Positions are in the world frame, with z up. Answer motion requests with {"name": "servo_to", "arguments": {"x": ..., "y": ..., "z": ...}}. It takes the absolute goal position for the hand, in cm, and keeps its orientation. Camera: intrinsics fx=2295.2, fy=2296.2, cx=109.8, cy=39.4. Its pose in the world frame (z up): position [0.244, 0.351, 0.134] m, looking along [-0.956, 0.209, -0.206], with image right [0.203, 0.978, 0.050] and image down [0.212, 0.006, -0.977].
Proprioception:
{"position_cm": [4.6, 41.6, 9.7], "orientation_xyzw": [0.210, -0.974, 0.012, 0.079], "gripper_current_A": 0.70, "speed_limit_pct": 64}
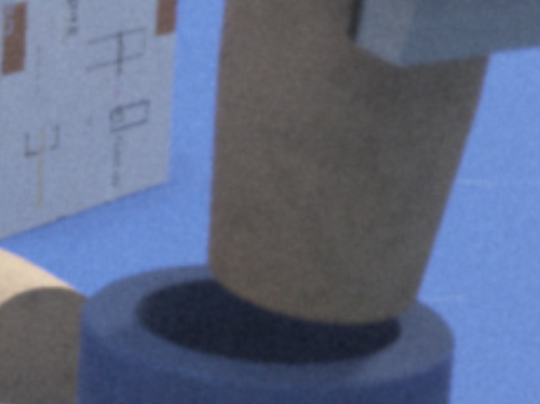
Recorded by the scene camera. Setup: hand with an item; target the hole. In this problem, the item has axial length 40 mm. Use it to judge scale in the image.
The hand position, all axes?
[4.6, 41.6, 9.7]
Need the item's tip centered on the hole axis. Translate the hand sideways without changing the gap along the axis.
{"name": "servo_to", "arguments": {"x": 4.9, "y": 41.1, "z": 9.7}}
